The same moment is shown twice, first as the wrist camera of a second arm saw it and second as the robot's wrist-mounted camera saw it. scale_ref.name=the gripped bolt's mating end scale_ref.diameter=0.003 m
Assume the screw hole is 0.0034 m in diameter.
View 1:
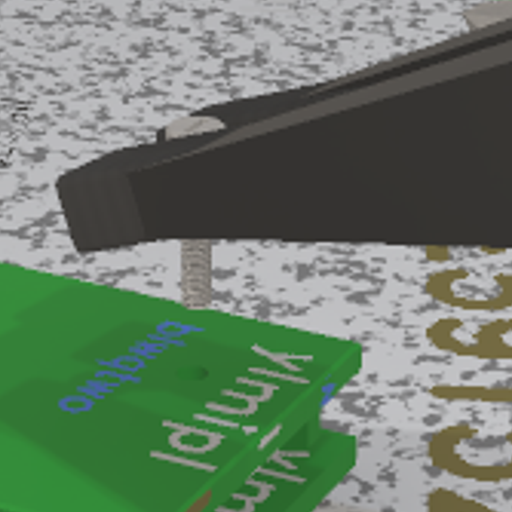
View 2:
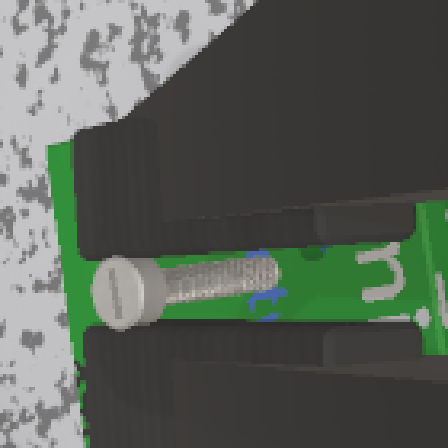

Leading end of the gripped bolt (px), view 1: x=196, y=303
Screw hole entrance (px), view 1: x=191, y=373
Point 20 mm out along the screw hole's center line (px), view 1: x=196, y=187
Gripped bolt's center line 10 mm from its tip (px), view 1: x=196, y=209
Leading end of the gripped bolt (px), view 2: x=267, y=272
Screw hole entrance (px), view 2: x=312, y=242
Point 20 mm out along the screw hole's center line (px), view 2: x=162, y=250
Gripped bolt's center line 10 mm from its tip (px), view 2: x=189, y=283
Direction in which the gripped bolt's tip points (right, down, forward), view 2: [0.68, -0.07, 0.73]
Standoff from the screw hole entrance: 9.0 mm
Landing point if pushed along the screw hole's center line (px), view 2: x=331, y=267
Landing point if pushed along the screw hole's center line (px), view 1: x=194, y=386
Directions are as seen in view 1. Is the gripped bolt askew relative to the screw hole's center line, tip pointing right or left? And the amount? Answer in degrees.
1 degree right
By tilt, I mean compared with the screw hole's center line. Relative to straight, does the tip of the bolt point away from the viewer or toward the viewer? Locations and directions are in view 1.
away
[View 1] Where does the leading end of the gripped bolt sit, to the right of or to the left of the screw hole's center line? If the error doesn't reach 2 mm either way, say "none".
none
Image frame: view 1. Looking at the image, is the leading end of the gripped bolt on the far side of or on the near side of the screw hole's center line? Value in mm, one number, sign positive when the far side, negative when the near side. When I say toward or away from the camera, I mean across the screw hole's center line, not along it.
-3.0
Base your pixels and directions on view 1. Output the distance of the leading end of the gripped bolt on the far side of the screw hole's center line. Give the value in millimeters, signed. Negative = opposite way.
-3.0
